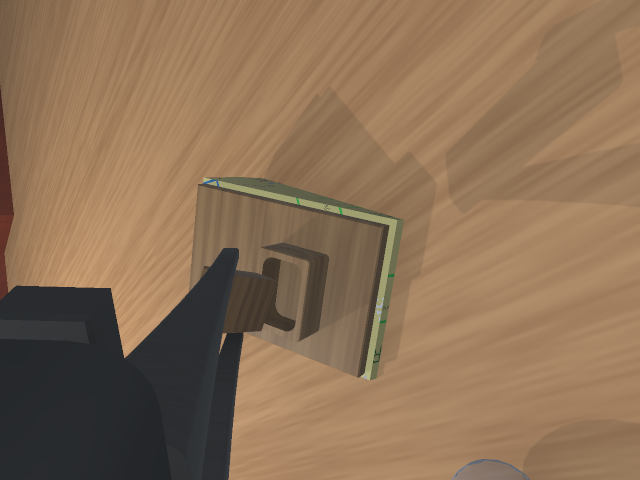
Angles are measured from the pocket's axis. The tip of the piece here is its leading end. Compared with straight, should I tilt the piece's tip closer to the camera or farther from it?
Closer to the camera.

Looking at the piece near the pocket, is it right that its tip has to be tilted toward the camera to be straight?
Yes

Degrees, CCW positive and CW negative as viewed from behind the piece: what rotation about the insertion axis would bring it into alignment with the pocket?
3°

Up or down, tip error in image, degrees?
Down 12°
